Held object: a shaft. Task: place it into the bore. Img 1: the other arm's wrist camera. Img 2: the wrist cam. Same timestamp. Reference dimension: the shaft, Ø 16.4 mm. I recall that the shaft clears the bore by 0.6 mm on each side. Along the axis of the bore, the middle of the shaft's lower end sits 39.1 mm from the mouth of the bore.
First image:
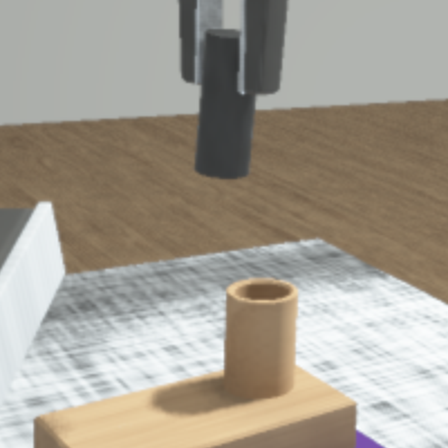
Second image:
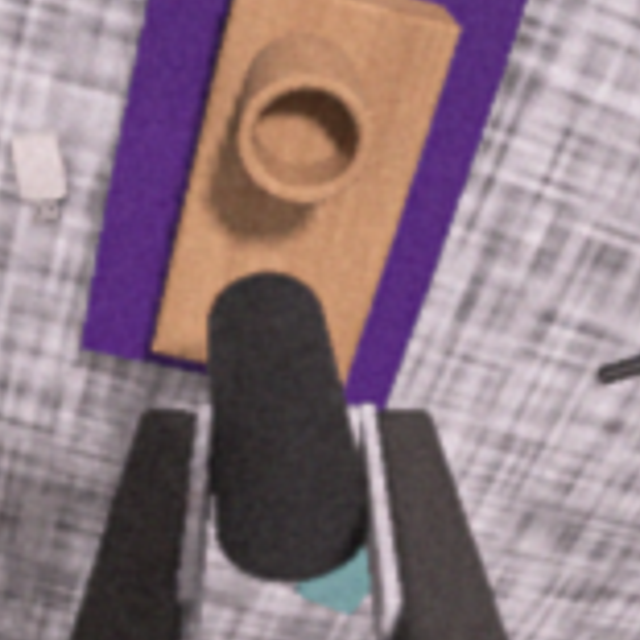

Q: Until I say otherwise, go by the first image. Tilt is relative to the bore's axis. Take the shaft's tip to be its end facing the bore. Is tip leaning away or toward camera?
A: away
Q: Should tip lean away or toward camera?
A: toward
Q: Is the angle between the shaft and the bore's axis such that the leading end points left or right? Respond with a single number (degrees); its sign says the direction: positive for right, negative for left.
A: -3
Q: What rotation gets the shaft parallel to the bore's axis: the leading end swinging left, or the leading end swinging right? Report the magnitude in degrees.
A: right, 3°
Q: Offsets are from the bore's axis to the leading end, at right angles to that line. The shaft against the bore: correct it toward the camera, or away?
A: away
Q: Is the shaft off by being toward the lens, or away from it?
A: Toward the lens, 4.7 mm.
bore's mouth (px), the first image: (262, 289)
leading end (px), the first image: (221, 171)
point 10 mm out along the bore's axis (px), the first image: (263, 259)
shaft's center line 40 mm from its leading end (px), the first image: (233, 40)
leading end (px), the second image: (266, 324)
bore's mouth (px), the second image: (305, 141)
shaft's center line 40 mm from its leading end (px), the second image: (292, 513)
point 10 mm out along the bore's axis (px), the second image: (307, 162)
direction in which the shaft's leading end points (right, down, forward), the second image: [-0.08, -0.48, 0.87]
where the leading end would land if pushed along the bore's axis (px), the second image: (268, 212)
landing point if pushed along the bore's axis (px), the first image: (218, 294)
